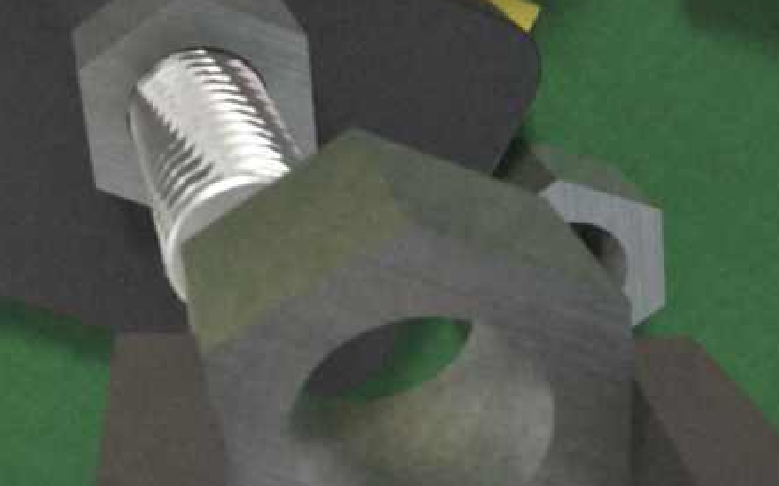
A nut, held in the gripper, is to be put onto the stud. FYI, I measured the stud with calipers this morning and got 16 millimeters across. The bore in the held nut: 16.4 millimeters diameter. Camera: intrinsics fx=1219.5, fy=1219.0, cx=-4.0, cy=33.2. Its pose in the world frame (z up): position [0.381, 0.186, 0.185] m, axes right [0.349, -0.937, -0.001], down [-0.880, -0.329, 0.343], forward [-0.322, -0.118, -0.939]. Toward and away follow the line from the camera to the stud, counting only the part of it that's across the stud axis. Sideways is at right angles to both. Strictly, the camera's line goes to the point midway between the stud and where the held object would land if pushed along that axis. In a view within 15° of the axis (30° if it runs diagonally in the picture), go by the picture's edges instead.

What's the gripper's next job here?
Shift the nut 6.5 mm left and 4.3 mm away from the camera. Then slide it straight on.
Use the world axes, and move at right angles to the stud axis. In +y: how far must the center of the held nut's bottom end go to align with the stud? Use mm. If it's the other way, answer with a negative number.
1.5
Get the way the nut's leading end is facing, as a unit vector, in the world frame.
[0.02, -0.03, -1.00]
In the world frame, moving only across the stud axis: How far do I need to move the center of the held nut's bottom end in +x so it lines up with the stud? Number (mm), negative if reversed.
-7.6
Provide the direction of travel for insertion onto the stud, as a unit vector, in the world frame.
[0.00, 0.00, -1.00]
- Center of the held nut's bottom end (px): (365, 307)
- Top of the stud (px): (252, 254)
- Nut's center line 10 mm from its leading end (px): (403, 392)
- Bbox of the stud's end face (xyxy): [171, 181, 333, 323]
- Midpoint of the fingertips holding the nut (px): (387, 374)
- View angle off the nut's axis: 36°
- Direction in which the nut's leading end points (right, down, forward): [0.03, -0.35, 0.94]
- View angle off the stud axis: 32°
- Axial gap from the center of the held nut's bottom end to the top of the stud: 18.9 mm
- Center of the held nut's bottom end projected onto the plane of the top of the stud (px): (304, 188)
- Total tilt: 2°
